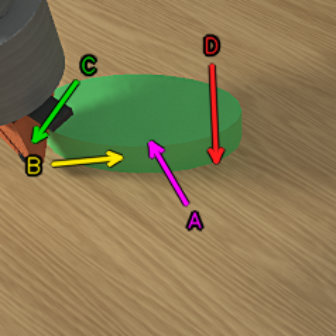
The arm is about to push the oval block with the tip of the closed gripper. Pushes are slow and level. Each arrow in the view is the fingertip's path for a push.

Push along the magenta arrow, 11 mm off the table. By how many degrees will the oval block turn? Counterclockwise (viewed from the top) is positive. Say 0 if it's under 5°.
0
